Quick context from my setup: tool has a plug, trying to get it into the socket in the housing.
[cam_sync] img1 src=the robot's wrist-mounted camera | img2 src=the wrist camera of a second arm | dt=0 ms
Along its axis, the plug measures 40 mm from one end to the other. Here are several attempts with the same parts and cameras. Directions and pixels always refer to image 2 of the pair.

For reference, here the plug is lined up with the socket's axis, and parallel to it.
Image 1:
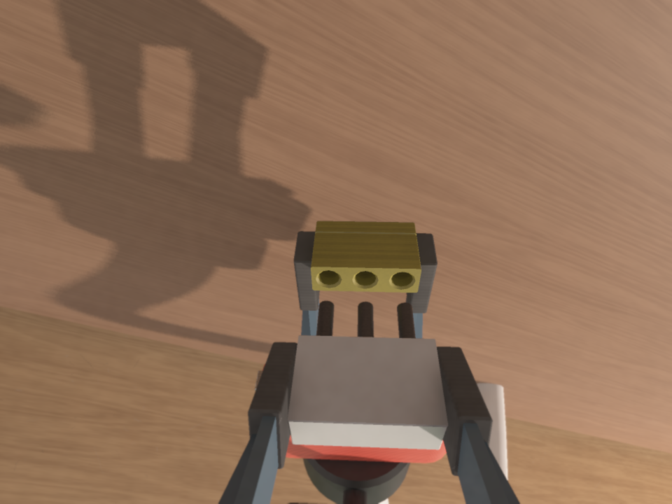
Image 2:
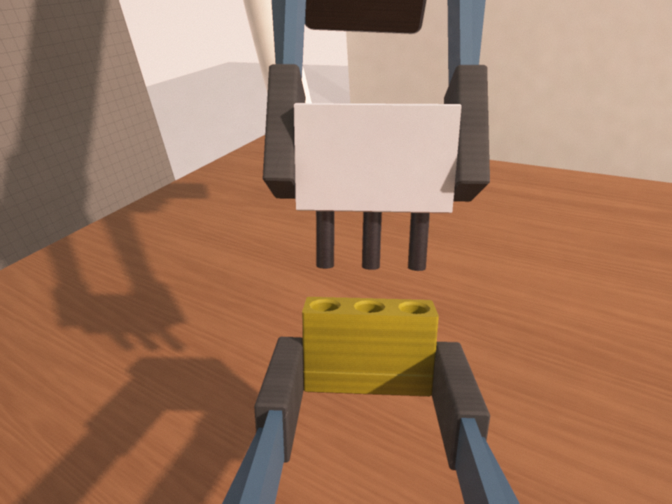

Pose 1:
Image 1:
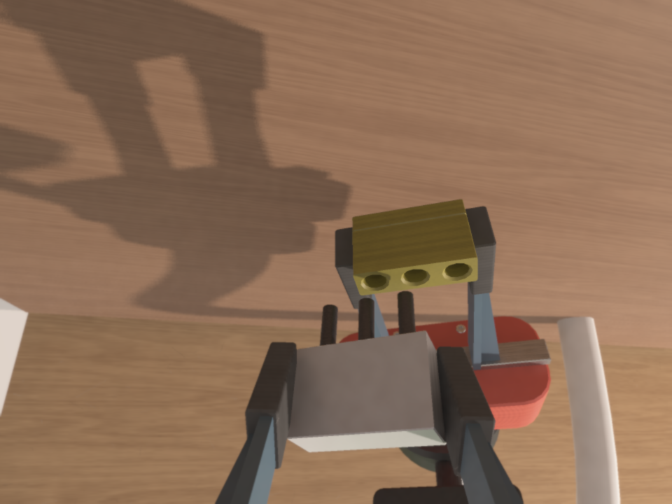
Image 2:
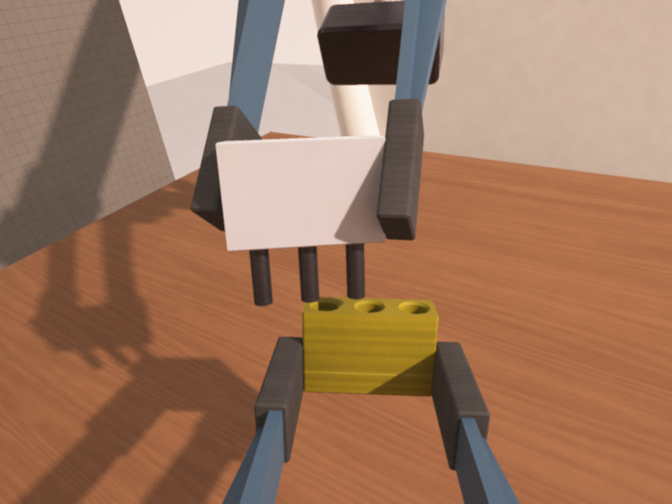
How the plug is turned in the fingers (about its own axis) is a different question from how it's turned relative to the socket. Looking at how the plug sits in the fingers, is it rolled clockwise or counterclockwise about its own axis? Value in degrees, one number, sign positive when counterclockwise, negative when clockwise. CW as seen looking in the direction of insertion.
21.6
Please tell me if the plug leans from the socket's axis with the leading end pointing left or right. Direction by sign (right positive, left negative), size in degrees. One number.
2.5
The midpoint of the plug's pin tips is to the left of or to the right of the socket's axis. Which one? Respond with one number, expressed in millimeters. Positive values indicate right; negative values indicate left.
-15.7
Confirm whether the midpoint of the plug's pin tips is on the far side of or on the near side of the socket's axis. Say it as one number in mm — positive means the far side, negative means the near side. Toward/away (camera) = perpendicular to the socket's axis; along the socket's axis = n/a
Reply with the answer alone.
-3.9
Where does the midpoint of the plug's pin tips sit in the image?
(310, 299)
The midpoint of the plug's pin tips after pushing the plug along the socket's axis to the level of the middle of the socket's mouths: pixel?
(310, 311)
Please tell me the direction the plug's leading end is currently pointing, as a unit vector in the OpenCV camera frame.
[0.04, 0.96, 0.28]

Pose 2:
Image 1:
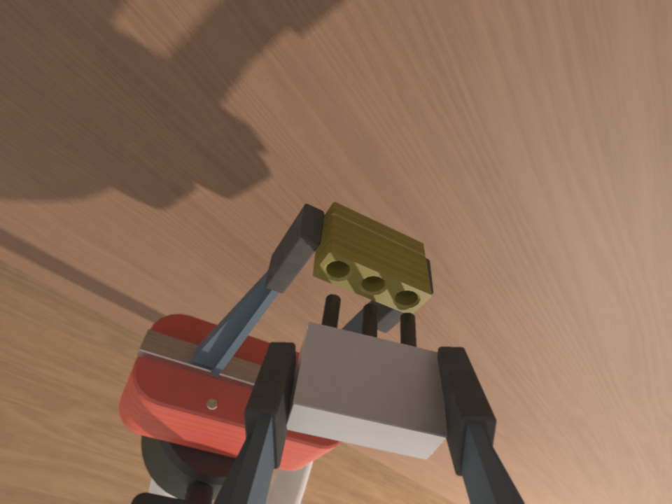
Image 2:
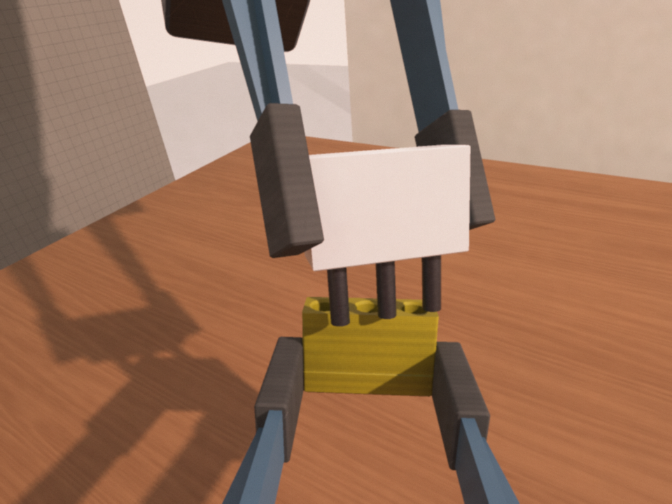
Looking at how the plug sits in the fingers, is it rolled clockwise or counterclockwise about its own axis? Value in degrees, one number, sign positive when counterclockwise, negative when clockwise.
-14.3
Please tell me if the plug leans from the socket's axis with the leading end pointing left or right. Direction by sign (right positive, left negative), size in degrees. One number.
4.4
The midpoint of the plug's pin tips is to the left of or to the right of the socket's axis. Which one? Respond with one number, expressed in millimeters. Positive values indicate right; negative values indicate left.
4.6
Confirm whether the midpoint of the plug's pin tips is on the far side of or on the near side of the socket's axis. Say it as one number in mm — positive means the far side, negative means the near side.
-7.9
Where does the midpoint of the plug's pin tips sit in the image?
(387, 315)
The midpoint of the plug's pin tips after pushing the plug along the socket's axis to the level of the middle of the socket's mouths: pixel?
(386, 319)
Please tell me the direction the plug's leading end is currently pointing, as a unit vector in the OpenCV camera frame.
[0.07, 0.96, 0.26]
